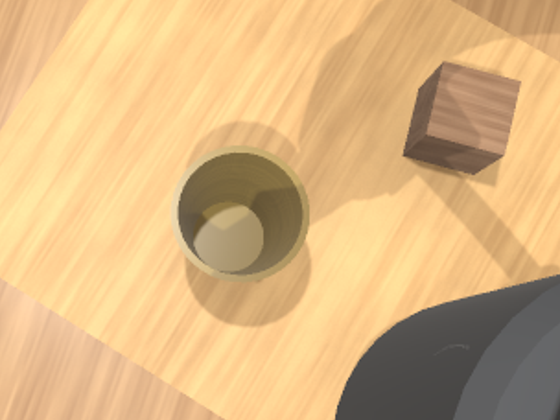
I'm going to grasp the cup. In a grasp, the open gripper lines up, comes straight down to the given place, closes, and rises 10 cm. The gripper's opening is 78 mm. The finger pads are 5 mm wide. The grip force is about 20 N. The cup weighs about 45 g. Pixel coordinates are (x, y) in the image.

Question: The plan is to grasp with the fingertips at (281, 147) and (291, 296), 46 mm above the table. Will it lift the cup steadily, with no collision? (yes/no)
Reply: no
